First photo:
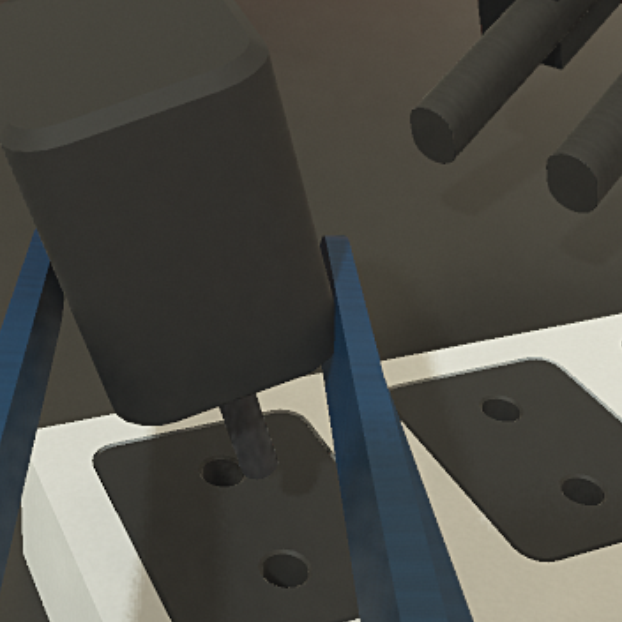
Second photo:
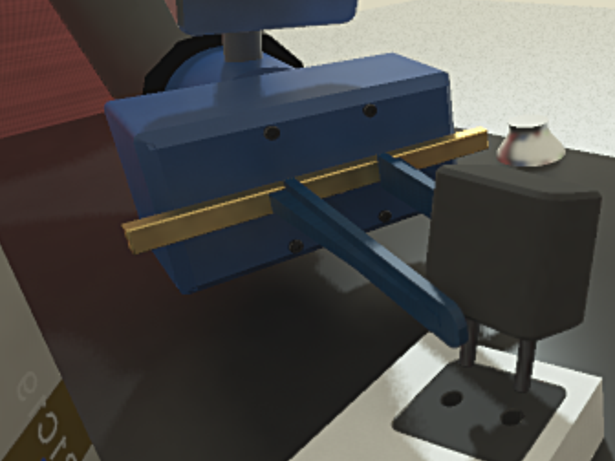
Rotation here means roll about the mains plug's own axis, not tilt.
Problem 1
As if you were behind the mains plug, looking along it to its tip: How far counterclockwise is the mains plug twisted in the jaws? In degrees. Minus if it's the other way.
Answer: 13
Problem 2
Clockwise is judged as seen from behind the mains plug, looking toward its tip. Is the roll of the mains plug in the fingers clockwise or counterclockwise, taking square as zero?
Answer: counterclockwise
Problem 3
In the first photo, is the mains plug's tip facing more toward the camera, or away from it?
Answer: away
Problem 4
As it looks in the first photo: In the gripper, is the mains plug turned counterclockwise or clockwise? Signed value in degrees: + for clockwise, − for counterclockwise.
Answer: -13
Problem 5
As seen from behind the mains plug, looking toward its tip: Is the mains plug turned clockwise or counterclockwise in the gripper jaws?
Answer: counterclockwise
